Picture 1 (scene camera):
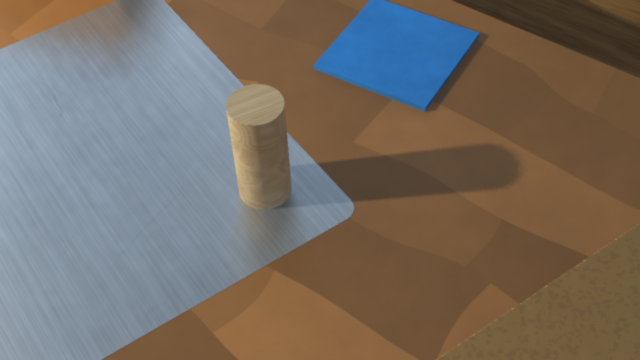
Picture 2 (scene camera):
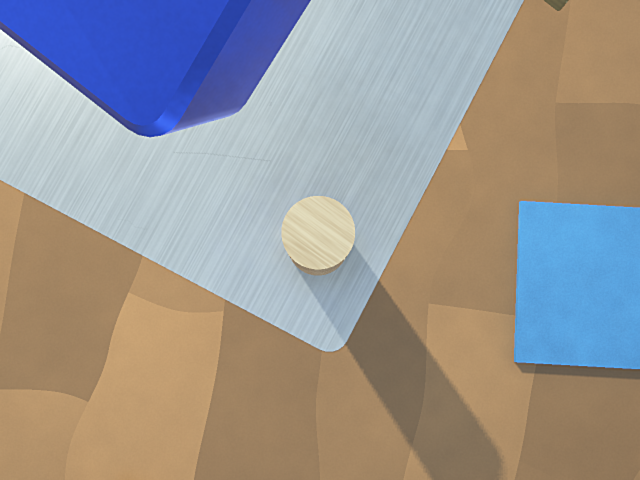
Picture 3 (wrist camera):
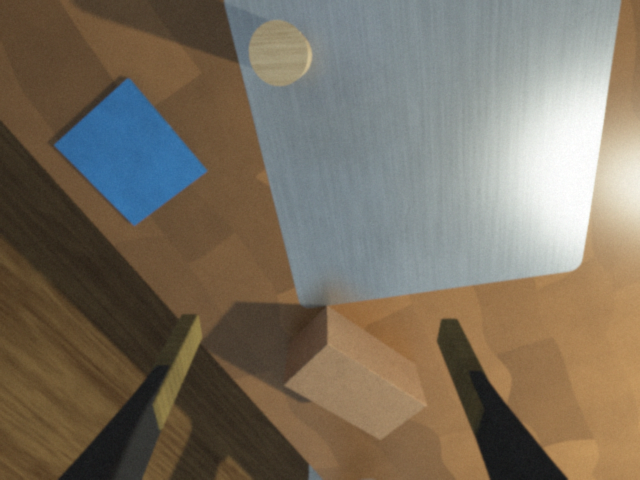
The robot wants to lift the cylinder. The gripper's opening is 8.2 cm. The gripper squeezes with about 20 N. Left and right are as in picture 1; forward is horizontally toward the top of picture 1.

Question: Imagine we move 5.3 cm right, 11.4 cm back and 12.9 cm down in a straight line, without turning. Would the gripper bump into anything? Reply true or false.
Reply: false
